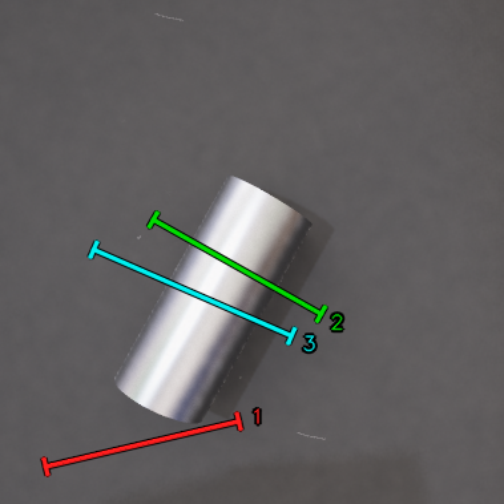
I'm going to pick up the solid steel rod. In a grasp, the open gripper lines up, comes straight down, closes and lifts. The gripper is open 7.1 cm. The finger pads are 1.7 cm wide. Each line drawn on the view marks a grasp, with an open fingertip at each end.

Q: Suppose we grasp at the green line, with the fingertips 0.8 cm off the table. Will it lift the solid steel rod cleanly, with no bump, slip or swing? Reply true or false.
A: true
